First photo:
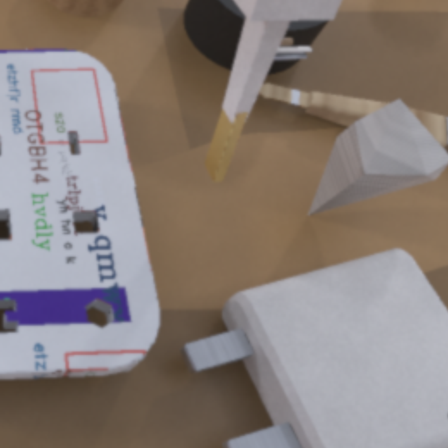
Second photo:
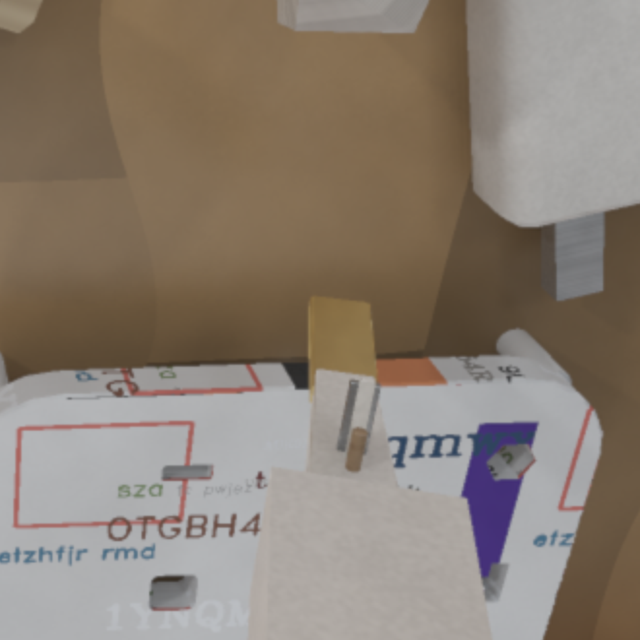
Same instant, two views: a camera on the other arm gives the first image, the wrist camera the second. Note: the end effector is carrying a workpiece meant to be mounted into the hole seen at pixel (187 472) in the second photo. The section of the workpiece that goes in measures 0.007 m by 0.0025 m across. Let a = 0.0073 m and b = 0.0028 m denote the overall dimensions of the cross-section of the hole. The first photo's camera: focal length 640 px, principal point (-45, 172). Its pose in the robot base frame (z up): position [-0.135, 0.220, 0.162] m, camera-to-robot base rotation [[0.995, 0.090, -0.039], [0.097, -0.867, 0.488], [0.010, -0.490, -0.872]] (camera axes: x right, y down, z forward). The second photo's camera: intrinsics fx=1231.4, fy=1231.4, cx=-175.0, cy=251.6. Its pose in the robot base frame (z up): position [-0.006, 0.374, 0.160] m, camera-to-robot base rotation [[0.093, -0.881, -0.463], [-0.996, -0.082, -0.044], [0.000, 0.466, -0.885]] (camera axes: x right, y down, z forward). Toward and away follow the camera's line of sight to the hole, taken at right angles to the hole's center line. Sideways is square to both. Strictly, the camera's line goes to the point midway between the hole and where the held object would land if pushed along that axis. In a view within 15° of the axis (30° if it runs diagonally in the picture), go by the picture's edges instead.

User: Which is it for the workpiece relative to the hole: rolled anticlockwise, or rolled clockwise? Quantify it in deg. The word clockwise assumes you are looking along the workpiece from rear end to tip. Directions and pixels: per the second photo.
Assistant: 0°

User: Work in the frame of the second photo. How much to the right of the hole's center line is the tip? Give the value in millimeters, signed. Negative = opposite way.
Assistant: +27.7

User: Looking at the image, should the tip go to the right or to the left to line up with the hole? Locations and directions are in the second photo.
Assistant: left

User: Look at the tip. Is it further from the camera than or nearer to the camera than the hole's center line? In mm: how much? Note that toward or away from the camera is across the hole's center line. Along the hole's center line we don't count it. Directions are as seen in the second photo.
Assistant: nearer, 20.3 mm

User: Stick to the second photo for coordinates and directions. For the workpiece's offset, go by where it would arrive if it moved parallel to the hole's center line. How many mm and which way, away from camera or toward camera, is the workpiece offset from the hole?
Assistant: 20.3 mm toward the camera.

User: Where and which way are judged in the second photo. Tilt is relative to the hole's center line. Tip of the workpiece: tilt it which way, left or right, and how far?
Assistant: 16° to the left
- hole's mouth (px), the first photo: (74, 142)
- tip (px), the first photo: (213, 172)
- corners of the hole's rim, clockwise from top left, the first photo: (67, 131), (77, 131), (81, 154), (70, 154)
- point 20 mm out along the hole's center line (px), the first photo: (88, 98)
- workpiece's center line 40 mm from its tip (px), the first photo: (264, 26)
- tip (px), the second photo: (338, 307)
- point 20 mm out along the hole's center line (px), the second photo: (227, 569)
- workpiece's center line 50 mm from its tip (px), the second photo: (354, 575)
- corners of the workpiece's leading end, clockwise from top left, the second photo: (310, 294), (370, 302), (367, 319), (307, 311)
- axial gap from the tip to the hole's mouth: 7.4 mm
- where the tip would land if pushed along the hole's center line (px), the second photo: (318, 278)
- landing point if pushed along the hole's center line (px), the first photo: (202, 186)

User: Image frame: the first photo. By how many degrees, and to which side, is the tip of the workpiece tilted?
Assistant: 10° to the right
